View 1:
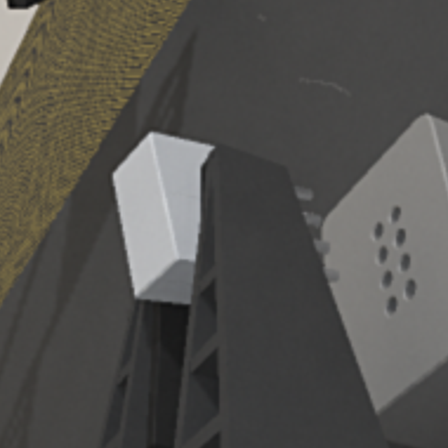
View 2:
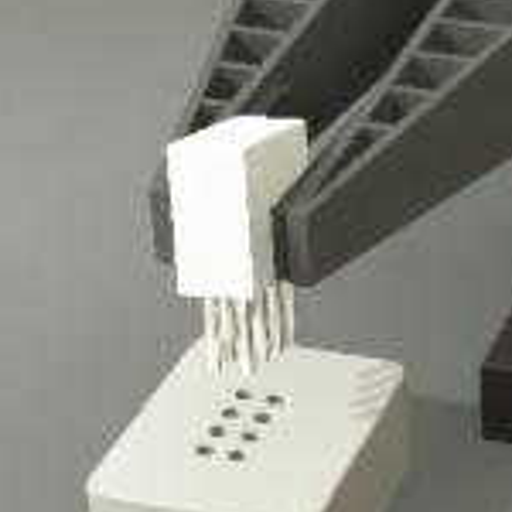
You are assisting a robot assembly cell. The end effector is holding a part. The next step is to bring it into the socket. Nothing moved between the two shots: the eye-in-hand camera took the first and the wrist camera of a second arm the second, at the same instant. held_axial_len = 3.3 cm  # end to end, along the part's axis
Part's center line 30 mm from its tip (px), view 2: (239, 151)
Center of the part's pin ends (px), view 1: (312, 242)

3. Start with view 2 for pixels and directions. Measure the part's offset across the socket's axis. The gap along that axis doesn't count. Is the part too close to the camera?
Yes.
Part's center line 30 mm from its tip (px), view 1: (158, 215)
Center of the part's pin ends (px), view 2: (254, 355)
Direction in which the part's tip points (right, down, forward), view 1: [0.80, 0.20, 0.56]
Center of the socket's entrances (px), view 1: (392, 259)
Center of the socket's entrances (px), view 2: (241, 423)
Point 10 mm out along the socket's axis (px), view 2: (237, 367)
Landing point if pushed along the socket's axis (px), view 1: (379, 264)
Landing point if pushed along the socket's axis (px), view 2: (260, 431)

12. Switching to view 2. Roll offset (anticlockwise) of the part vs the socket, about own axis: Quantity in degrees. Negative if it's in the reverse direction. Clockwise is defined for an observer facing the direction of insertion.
-2

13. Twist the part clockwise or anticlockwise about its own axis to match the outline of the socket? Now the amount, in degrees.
Anticlockwise, 2°

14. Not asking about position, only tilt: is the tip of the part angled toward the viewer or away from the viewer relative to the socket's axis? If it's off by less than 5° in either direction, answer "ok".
Toward

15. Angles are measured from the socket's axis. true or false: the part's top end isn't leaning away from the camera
false

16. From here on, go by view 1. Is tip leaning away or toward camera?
away
